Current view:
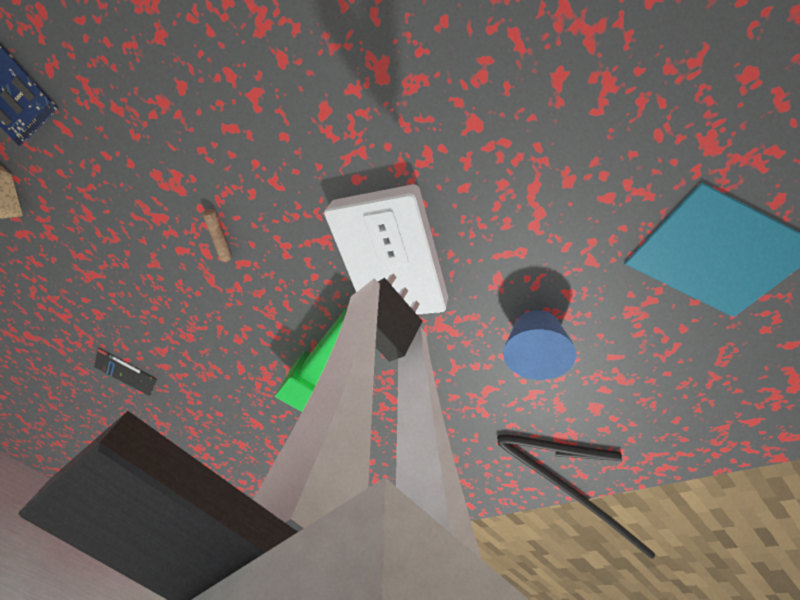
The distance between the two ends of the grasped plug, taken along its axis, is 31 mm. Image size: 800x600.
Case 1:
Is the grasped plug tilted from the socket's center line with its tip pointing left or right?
Right
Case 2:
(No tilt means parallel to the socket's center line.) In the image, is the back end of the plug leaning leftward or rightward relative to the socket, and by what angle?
Leftward, 8°
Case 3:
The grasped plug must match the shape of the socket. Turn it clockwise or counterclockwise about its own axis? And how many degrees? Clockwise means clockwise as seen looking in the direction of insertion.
26° clockwise
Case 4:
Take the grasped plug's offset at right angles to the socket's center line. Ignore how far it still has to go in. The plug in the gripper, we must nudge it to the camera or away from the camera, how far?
Away from the camera, 8.7 mm.
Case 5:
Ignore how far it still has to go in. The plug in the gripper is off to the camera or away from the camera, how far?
To the camera, 8.7 mm.
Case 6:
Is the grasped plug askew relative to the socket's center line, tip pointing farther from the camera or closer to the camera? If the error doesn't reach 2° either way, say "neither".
Closer
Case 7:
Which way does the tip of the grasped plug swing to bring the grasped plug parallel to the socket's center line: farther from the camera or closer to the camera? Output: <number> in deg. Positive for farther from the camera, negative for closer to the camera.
5
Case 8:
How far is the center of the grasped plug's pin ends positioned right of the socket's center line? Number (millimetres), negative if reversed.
16.8
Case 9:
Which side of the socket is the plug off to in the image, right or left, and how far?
Right, 16.8 mm
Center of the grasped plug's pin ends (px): [404, 289]
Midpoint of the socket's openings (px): [386, 241]
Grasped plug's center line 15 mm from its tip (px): [391, 311]
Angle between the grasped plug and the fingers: 27°
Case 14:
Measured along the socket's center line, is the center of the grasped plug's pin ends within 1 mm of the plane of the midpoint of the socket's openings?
No
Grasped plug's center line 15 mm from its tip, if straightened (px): [397, 311]
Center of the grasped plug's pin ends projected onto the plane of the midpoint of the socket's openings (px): [421, 240]
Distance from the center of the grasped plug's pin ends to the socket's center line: 18.9 mm
